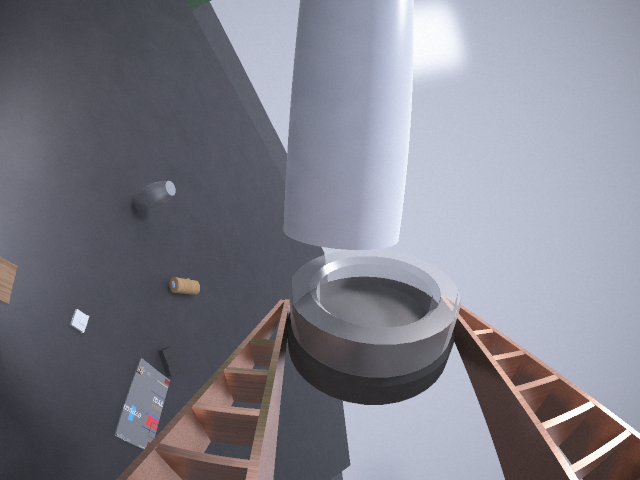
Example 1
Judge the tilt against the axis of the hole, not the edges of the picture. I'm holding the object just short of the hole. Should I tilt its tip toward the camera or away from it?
Away from the camera.

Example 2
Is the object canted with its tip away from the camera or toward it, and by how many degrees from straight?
Tip toward the camera, 8°

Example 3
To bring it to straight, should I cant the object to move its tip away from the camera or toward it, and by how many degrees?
Tip away from the camera, 8°

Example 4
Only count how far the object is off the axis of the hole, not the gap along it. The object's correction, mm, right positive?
11.4 mm

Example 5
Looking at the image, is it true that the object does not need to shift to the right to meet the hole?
No

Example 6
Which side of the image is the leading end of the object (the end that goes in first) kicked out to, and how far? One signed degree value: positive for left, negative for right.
3°

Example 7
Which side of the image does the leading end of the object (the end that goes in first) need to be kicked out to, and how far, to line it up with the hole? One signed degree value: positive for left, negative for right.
-3°

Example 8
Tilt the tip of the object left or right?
Right

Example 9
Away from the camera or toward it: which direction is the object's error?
Away from the camera.
